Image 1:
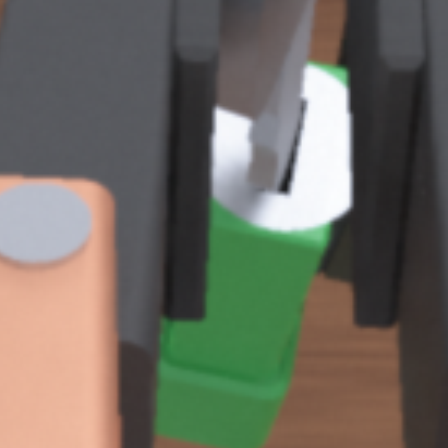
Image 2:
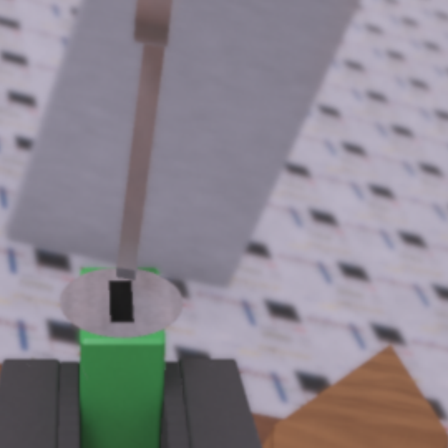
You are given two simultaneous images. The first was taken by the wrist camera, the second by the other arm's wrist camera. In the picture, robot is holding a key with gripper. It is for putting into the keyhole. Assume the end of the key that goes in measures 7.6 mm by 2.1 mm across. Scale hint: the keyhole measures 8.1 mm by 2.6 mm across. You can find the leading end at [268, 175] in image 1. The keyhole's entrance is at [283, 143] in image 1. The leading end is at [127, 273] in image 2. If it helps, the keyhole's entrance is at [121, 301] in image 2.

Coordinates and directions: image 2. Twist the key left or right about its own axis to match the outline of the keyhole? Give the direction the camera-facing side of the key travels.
right
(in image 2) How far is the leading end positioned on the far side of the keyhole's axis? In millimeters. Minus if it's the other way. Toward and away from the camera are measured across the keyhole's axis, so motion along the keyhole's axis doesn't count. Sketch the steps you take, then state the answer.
Image 2: leading end at [127, 273], keyhole at [121, 301]
Image 1: leading end at [268, 175], keyhole at [283, 143]
Let g be the gap along the axis, d the offset away from image 2's camera, and s the offset to the right in image 2
s ≈ 0.6 mm
In image 2 it looks 3.2 mm out along the axis: 0.83 g + 0.56 d = 3.2
In image 1 it looks -2.5 mm out along the axis: 0.41 g - 0.91 d - 0.07 s = -2.5
Solving: g = 1.6 mm, d = 3.4 mm
Answer: 3.4
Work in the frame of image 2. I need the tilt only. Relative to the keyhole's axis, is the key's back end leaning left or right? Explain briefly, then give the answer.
Leading end at [127, 273]
30 mm back along its center line: [160, 12]
If it were straight, that would be at [134, 11]
The difference has a component of 26.4 px right
At about 10.39 px/mm, that's 26.4 / 10.39 = 2.5 mm
Its back end leans asin(2.5 / 30) = 5° that way, so its leading end points left
Answer: right
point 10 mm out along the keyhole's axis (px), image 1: [301, 88]
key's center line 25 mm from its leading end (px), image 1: [284, 19]
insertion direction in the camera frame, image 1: [-0.13, 0.55, 0.82]
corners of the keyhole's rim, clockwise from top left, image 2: [108, 281], [131, 281], [134, 322], [110, 322]
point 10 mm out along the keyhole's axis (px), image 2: [123, 222]
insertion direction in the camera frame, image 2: [0.00, 0.80, 0.61]
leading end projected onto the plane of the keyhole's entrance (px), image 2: [126, 284]
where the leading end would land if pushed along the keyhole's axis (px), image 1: [265, 182]
